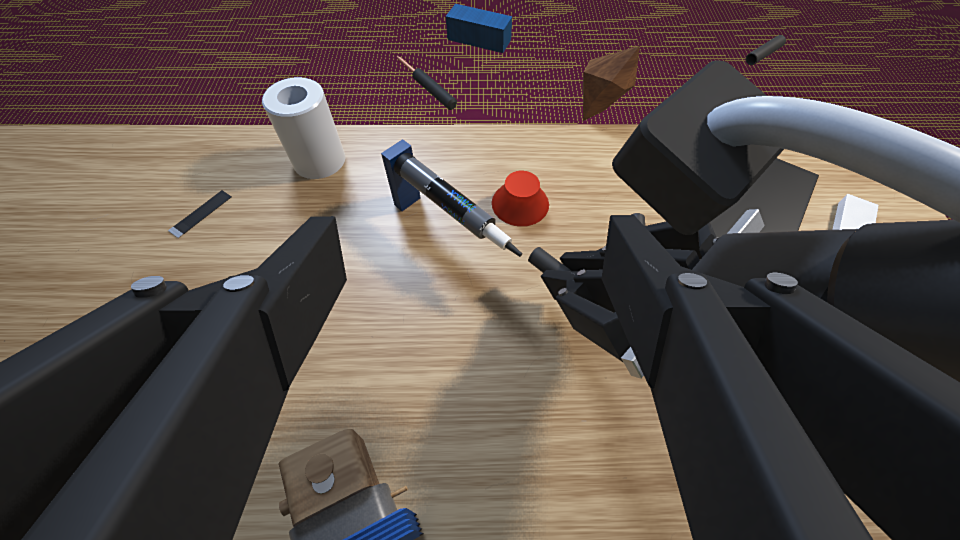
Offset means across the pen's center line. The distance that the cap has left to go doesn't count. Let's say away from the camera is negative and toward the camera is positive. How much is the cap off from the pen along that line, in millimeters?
-17 mm
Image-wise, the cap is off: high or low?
High
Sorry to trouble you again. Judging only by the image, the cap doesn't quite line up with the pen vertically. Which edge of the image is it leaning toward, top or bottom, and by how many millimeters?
Top, 5 mm
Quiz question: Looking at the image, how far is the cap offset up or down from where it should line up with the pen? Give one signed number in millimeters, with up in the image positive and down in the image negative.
+5 mm
